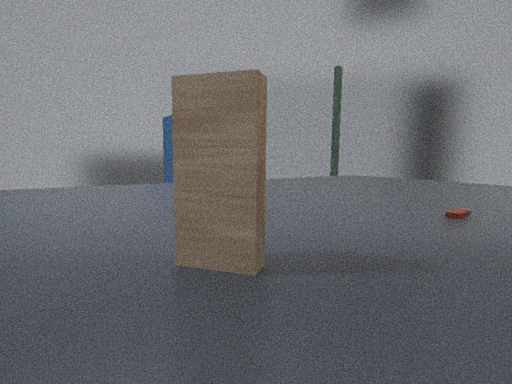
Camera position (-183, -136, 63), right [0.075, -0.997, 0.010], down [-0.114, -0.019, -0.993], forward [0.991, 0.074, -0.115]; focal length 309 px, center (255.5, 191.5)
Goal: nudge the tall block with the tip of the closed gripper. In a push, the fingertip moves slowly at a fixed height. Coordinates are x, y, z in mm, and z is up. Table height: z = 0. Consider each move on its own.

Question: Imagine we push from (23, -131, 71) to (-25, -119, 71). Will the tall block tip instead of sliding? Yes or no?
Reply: Yes

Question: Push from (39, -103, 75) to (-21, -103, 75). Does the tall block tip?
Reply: Yes.
